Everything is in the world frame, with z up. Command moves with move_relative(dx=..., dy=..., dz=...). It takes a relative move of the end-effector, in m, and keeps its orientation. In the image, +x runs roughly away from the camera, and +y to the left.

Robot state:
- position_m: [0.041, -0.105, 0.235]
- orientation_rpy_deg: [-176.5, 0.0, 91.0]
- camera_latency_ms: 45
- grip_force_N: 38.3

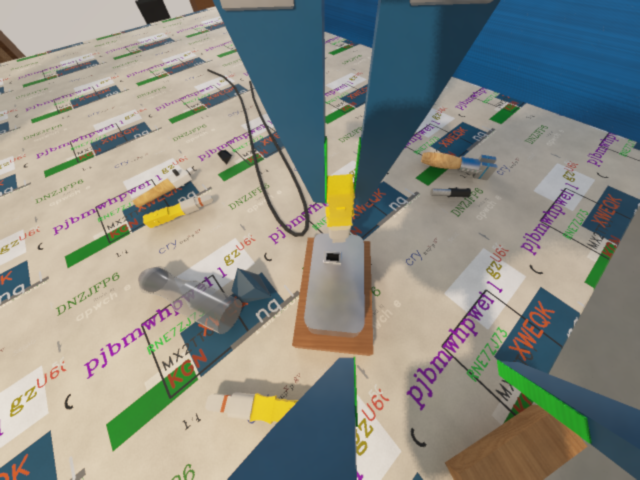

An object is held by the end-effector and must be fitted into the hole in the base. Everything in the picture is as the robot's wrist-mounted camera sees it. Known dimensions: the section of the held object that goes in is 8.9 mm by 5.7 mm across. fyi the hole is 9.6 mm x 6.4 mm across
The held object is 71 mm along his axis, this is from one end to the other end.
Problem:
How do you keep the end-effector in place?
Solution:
move_relative(dx=0.000, dy=0.000, dz=0.000)
